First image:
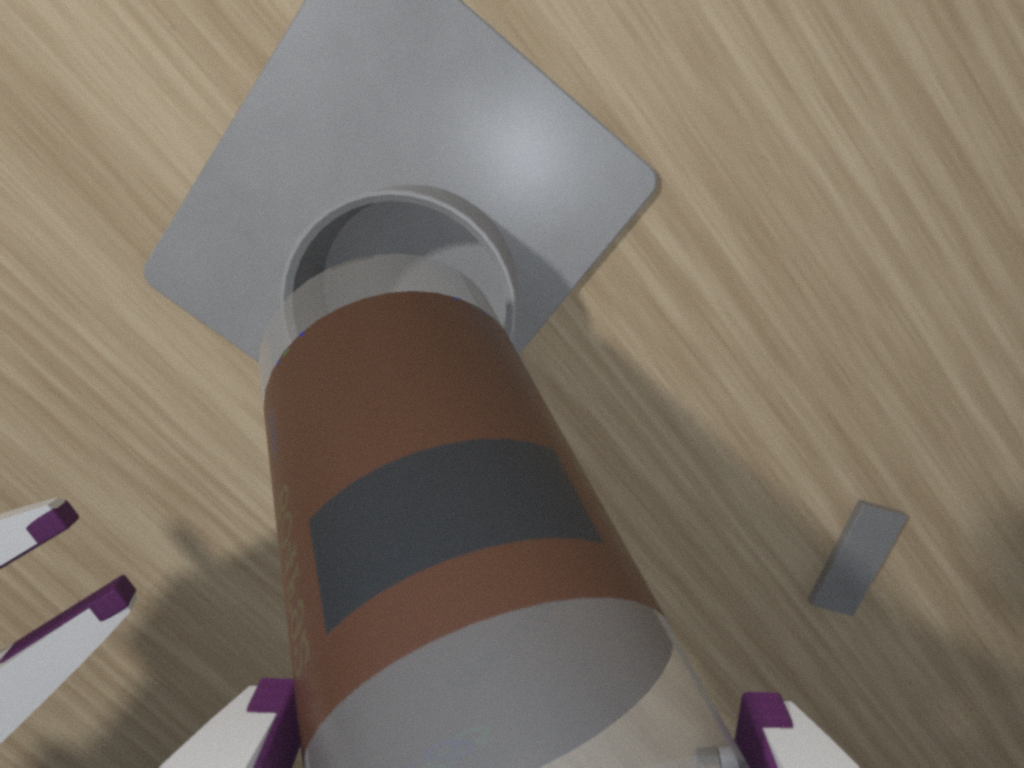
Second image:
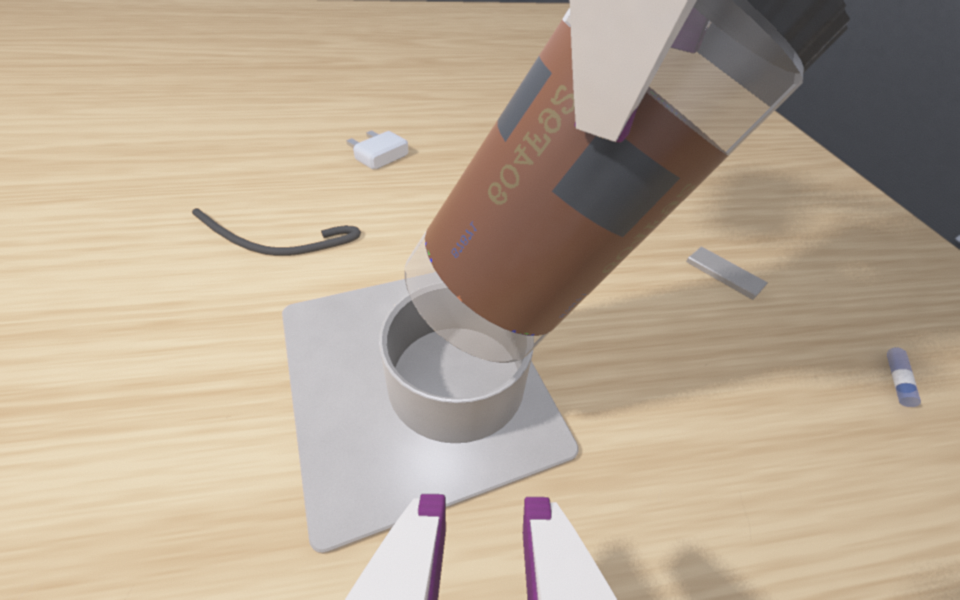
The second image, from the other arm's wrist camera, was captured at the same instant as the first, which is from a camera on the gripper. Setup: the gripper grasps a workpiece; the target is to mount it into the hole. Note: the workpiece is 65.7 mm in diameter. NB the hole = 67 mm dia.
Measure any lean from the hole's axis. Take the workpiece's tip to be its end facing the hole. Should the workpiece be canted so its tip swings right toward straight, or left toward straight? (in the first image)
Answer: Right
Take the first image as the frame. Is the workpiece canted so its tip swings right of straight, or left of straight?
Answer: Left
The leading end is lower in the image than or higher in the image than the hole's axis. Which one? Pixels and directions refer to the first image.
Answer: Lower
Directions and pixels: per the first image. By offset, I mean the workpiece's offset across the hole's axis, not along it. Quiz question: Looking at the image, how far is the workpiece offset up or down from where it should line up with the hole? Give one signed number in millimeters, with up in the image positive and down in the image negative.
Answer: -6.3 mm
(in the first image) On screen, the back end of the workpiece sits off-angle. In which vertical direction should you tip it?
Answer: Up
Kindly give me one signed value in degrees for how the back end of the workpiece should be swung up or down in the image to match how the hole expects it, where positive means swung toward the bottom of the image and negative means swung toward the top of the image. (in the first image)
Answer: -22°
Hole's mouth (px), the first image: [397, 313]
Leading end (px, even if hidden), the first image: [383, 355]
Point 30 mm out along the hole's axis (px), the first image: [377, 337]
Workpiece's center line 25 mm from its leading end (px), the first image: [403, 414]
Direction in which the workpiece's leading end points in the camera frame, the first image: [-0.33, -0.63, 0.70]
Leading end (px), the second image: [471, 302]
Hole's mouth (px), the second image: [457, 334]
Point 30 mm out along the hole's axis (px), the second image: [458, 290]
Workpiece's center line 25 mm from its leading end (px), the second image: [503, 262]
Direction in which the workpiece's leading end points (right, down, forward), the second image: [-0.54, 0.65, 0.53]
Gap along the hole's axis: 25.3 mm
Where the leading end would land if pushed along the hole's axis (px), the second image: [469, 339]
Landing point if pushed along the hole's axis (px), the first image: [400, 333]
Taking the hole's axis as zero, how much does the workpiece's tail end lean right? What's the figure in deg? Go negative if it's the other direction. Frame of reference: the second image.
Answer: 30
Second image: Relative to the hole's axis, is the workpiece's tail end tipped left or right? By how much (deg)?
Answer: 30° right
